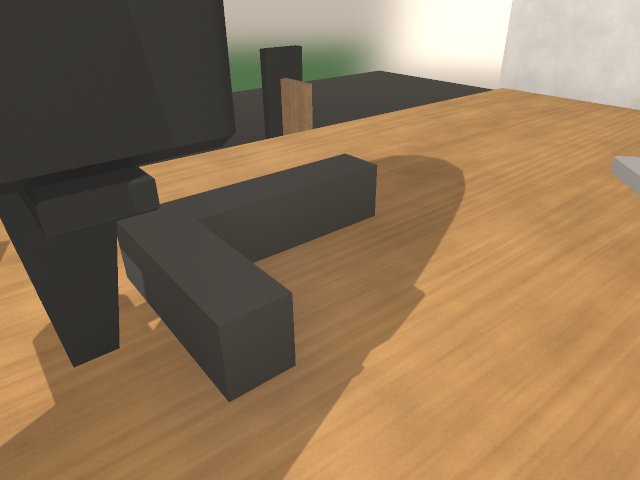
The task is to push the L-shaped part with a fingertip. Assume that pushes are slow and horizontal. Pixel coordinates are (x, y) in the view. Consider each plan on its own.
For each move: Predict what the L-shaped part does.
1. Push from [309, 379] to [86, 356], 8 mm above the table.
It slides, and turns clockwise by about 35° (seen from above).
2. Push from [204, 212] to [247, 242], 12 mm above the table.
It slides along with almost no turn.
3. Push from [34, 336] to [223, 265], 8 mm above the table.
It slides along with almost no turn.
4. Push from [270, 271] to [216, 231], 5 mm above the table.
It slides along with almost no turn.
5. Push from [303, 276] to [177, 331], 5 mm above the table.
It slides, and turns clockwise by about 10° (seen from above).
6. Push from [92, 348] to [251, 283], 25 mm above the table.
It slides, and turns counterclockwise by about 15° (seen from above).
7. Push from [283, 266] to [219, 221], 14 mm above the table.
It slides along with almost no turn.
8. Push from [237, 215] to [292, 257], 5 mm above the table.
It slides, and turns clockwise by about 20° (seen from above).
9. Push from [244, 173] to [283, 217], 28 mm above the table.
It slides, and turns clockwise by about 15° (seen from above).
